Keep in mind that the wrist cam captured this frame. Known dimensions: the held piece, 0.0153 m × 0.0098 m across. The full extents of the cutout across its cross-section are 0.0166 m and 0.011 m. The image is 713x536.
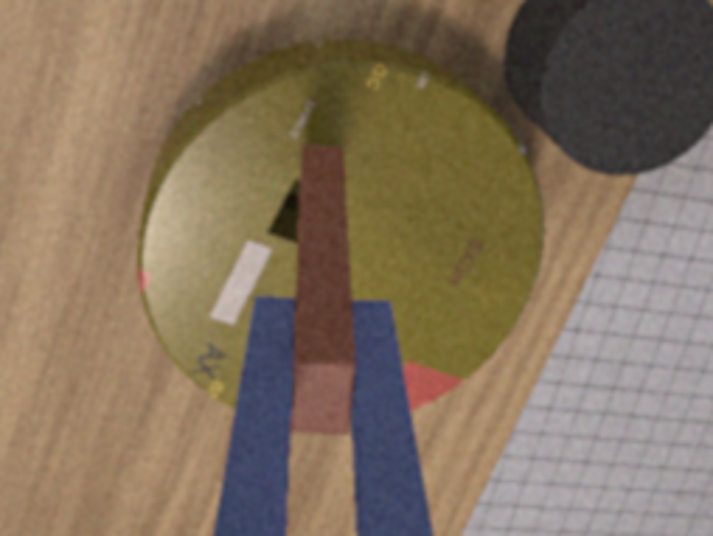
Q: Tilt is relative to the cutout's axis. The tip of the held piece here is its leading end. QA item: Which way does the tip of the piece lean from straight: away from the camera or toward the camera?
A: The tip leans 3° toward the camera.
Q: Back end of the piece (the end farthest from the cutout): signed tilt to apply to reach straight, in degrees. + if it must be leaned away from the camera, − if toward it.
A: -3°
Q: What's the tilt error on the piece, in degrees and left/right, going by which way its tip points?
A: 8° right
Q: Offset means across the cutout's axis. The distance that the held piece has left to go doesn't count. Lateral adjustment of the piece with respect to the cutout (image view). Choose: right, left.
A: Left
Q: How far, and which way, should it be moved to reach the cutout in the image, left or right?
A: 8 mm left
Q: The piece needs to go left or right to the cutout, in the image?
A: Left
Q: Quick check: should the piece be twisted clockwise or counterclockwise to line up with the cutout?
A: clockwise
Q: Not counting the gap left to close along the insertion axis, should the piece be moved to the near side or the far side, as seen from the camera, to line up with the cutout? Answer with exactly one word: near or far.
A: far
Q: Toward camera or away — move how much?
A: 12 mm away from the camera.
